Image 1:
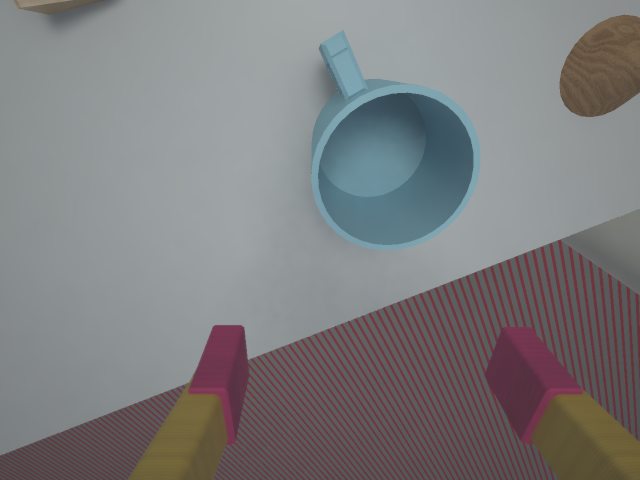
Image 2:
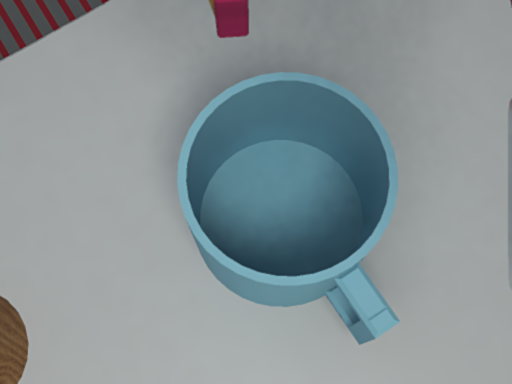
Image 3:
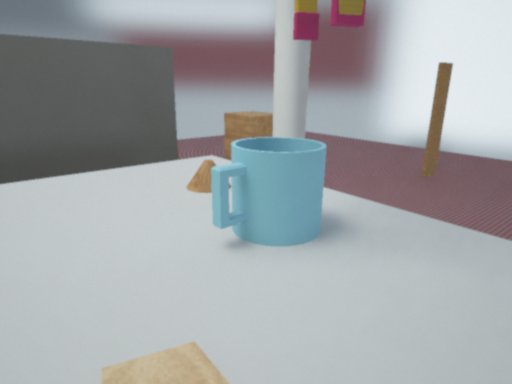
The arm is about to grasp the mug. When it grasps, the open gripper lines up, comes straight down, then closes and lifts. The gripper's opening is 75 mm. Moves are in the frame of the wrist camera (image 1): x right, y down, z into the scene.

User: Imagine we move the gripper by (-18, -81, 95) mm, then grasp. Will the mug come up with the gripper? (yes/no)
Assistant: yes
